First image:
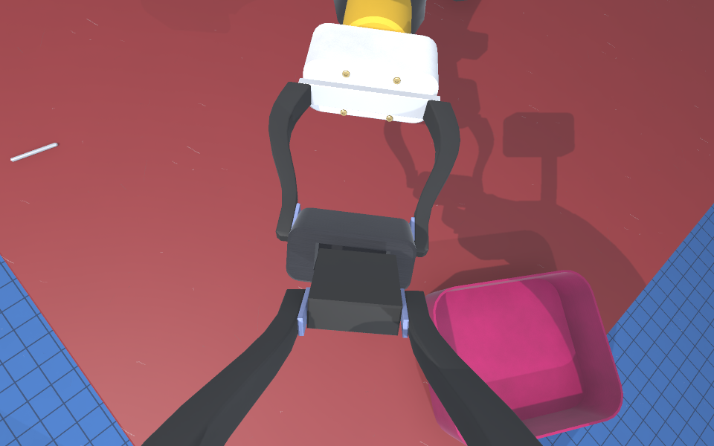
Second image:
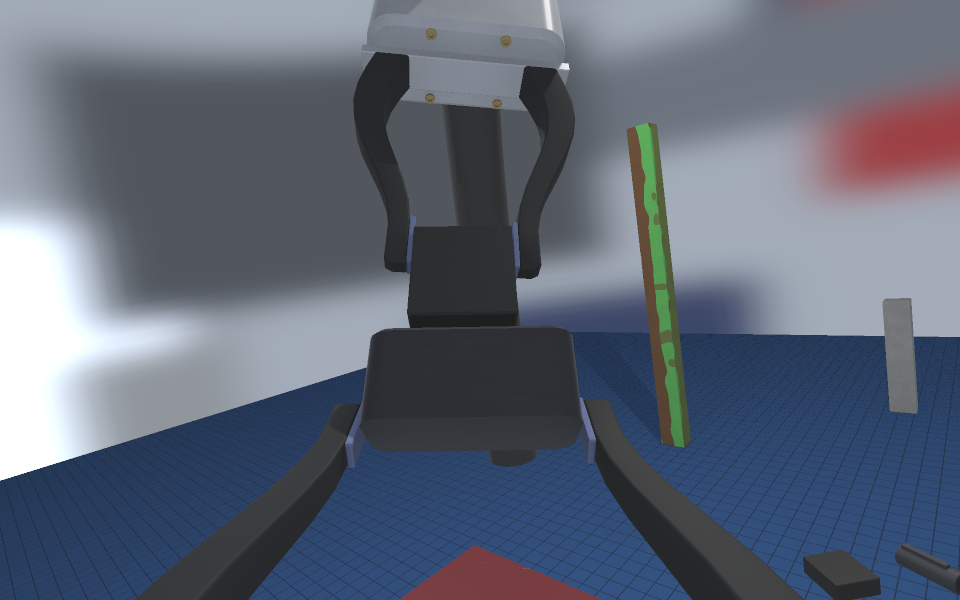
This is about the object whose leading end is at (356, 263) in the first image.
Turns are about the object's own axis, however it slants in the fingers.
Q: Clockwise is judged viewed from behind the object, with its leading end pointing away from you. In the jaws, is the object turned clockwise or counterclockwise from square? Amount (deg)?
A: Clockwise, 5°
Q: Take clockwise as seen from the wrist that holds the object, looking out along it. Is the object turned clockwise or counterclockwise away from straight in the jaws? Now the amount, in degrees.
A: Clockwise, 5°
